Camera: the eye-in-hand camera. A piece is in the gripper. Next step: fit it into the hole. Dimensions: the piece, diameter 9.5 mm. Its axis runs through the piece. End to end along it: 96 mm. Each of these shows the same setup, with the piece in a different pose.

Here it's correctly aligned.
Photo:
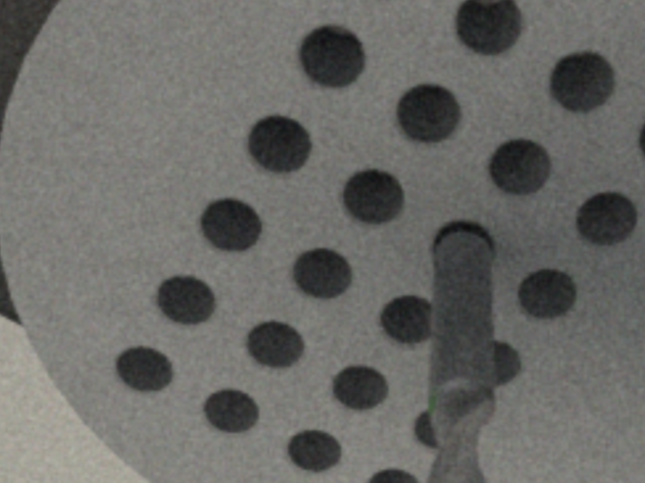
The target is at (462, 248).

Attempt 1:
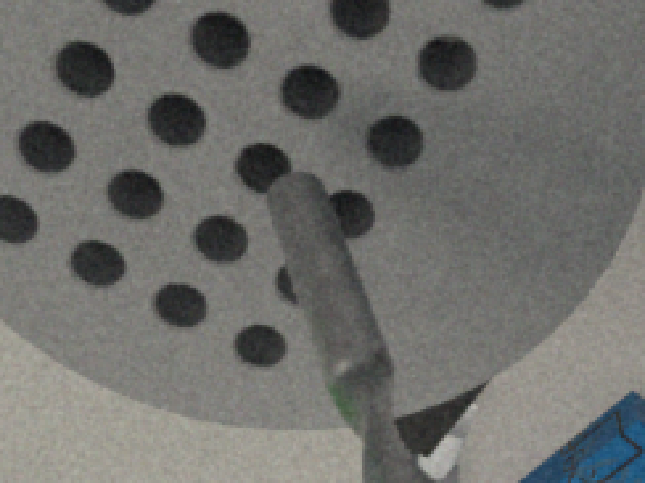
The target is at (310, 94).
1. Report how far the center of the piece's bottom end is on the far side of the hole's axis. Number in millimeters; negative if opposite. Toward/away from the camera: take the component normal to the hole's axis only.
4
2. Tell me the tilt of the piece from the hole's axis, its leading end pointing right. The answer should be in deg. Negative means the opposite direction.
-19.6
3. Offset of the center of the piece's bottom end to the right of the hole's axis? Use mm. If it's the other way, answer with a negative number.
1

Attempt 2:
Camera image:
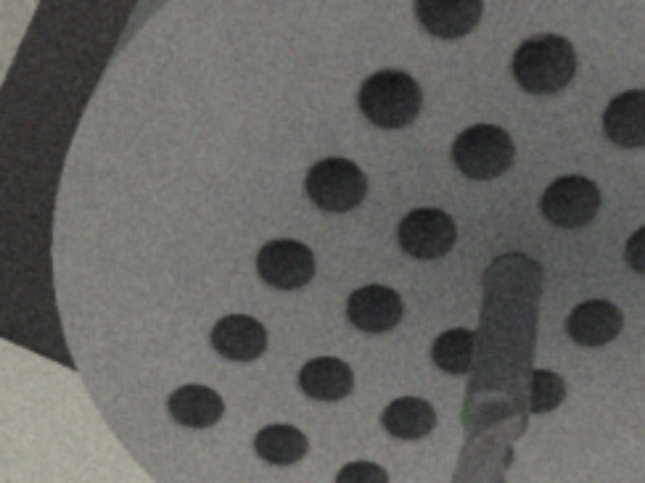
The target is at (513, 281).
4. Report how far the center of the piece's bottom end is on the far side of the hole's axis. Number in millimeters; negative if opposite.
-2
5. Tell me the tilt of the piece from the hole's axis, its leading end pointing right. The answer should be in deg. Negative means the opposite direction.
7.7

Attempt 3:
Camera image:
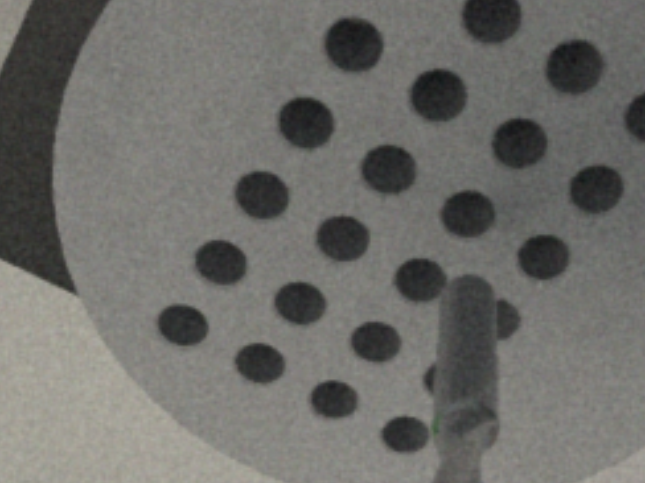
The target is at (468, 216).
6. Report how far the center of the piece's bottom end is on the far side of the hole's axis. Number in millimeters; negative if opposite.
0
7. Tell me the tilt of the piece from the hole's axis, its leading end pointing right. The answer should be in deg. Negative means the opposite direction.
0.6
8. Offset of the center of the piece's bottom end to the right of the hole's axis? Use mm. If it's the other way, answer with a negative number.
0

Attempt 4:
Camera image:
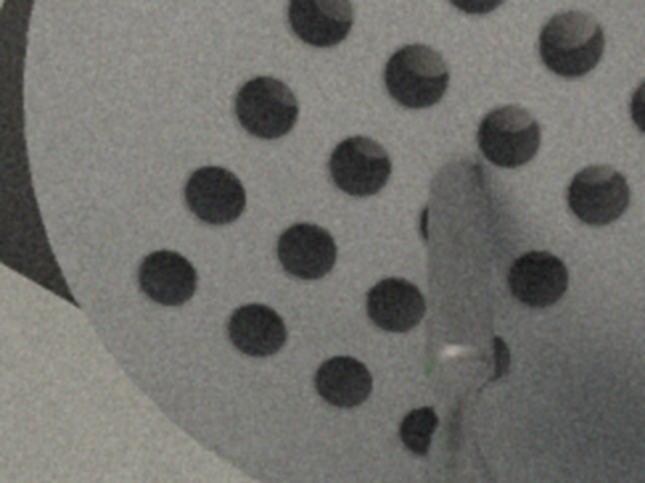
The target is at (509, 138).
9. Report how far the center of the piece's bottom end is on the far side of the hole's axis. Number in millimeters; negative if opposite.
8
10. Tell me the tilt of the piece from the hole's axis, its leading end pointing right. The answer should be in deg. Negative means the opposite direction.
-5.6
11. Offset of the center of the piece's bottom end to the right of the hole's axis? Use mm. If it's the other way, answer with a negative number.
-7

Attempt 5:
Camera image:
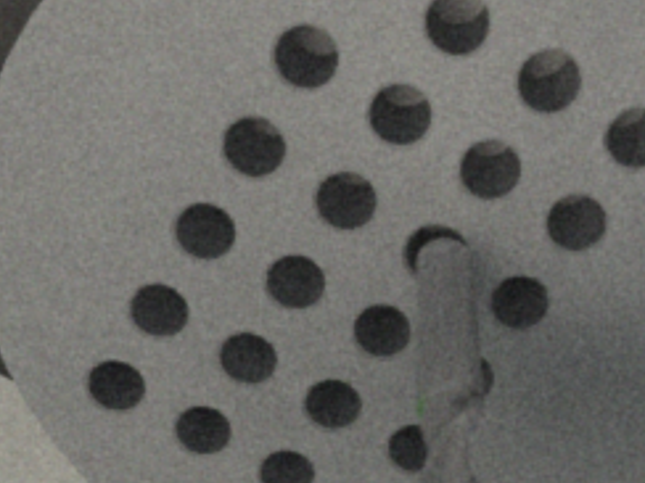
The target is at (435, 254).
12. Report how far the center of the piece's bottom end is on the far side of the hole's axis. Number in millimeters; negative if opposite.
0
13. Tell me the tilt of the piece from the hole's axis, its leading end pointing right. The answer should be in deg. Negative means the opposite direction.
-1.6
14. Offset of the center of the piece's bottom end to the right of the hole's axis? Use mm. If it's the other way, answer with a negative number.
2
